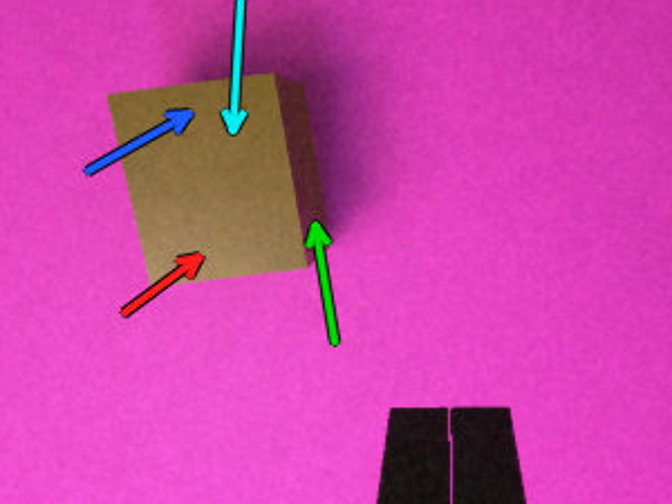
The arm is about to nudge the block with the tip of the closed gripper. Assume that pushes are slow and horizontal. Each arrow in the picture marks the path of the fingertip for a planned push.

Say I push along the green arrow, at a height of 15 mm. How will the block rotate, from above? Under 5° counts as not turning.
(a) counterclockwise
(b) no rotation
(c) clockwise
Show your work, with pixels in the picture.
The push goes from (334, 342) to (315, 225).
In the picture, it goes mostly up.
The center of mass is at (232, 179). Projected to the push's height, it's at (237, 178).
The push's line passes right of the center of mass.
Pushing up, right of the center of mass, turns it counterclockwise.
Answer: a
